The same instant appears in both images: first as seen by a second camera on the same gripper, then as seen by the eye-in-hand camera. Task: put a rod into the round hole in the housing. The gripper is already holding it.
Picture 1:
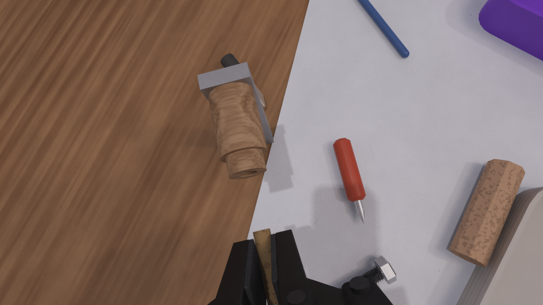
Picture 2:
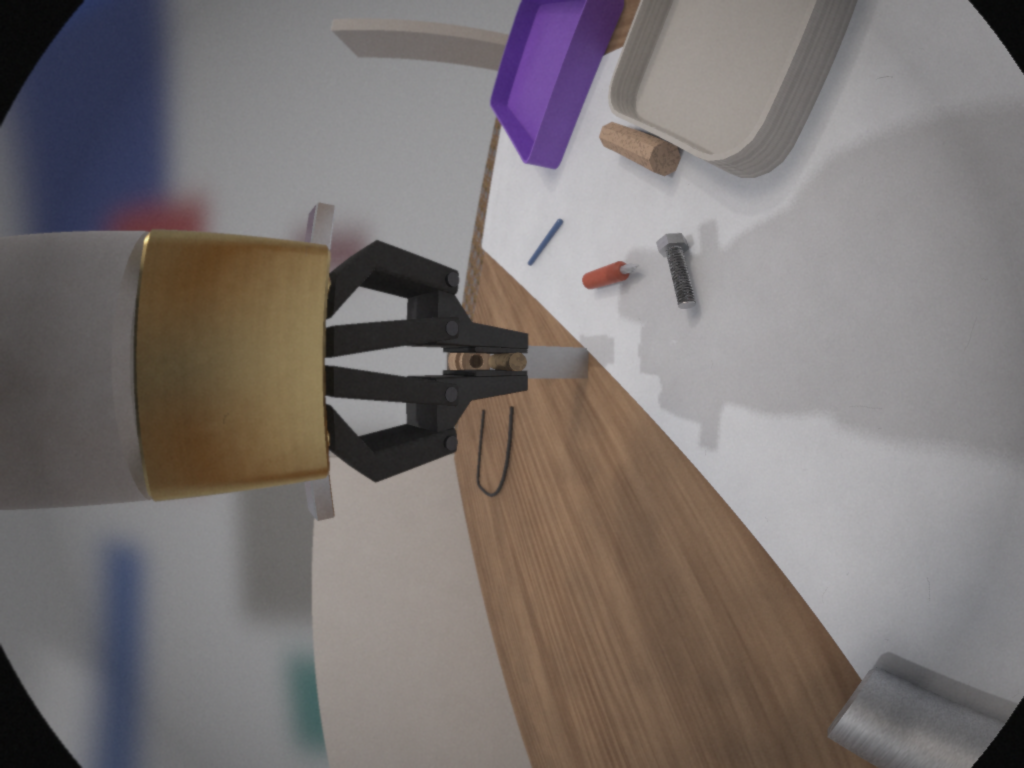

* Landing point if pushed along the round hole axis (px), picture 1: (249, 175)
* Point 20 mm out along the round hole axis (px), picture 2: (486, 361)
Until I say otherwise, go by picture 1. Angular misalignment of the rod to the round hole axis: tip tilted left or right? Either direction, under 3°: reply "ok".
ok
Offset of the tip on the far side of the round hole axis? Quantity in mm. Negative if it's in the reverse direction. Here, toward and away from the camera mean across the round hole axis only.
+3.7
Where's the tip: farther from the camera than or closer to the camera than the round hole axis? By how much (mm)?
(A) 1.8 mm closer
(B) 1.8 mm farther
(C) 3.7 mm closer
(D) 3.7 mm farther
D
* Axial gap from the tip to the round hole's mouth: 21.1 mm
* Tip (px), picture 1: (261, 230)
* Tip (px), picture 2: (495, 361)
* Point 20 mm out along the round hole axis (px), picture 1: (259, 227)
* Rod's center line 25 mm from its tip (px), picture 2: (513, 361)
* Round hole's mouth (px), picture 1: (248, 173)
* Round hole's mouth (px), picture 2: (476, 361)
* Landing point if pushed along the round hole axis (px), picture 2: (484, 361)
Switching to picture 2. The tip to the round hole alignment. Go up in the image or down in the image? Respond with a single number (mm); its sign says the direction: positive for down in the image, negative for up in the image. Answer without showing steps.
-0.1
